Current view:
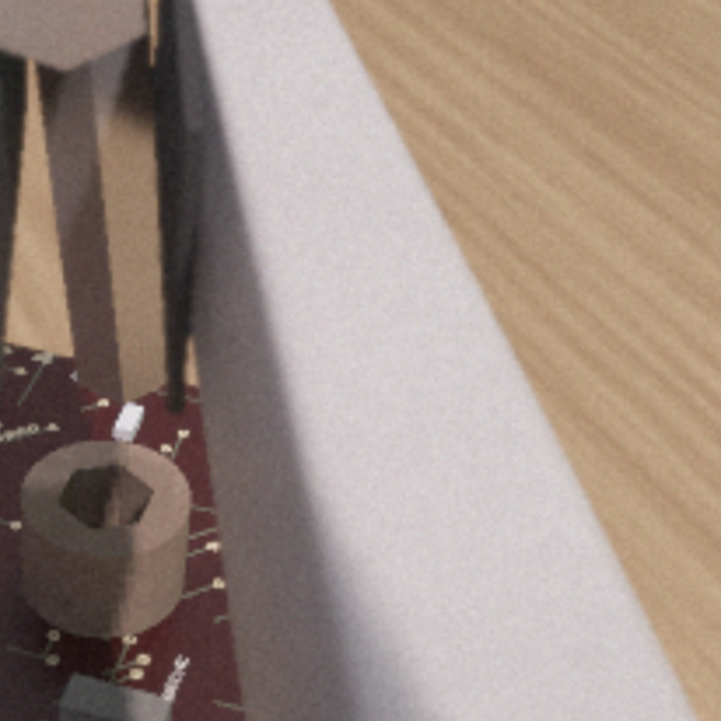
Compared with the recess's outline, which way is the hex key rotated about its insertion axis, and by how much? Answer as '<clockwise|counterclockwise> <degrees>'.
counterclockwise 19
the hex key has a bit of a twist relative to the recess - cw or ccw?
ccw
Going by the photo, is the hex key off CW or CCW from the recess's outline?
It's off 19° CCW.
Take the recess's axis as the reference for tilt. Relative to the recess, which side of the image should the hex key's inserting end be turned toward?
Left
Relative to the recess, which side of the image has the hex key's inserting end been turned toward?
Right
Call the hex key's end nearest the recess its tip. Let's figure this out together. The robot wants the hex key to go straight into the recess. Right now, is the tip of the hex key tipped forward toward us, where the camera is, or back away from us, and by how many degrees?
Back away from us, 16 degrees.
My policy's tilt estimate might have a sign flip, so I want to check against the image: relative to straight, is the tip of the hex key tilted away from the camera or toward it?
The tip is tilted away from the camera.
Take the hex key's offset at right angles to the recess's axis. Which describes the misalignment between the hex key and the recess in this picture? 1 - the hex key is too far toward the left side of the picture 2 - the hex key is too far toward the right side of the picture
2
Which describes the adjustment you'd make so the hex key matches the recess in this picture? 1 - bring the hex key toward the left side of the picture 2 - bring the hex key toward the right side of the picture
1
